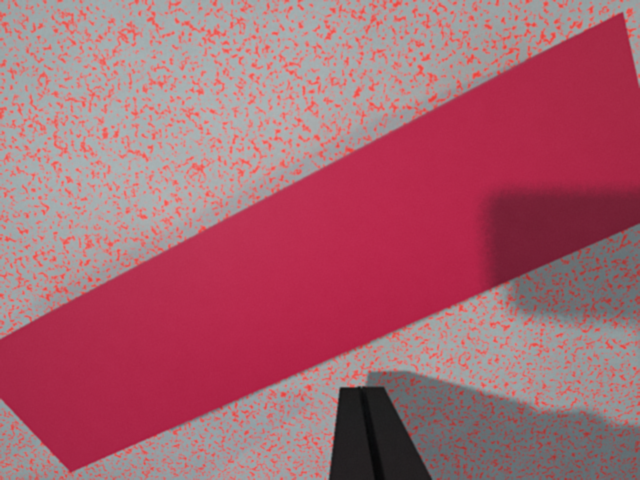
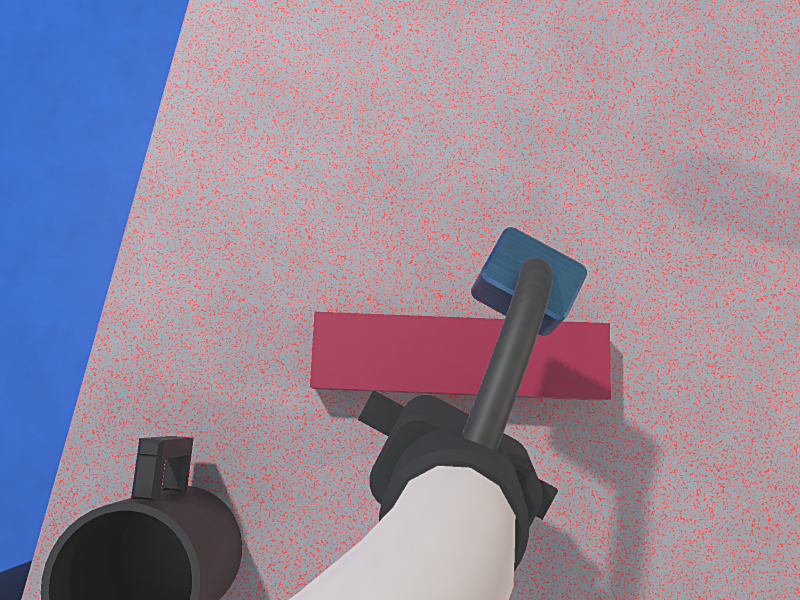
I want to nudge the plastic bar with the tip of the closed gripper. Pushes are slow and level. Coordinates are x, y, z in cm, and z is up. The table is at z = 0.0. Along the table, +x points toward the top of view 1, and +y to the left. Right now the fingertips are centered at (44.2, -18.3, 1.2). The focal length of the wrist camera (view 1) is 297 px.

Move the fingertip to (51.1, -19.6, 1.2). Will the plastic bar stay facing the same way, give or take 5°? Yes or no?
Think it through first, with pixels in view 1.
The push goes from (360, 394) to (424, 156).
In view 1, it goes mostly up.
The center of mass is at (292, 273).
The push's line passes right of the center of mass.
Pushing up, right of the center of mass, turns it counterclockwise.
Answer: No

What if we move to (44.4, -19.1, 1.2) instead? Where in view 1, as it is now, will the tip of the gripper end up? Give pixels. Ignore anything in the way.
(388, 387)
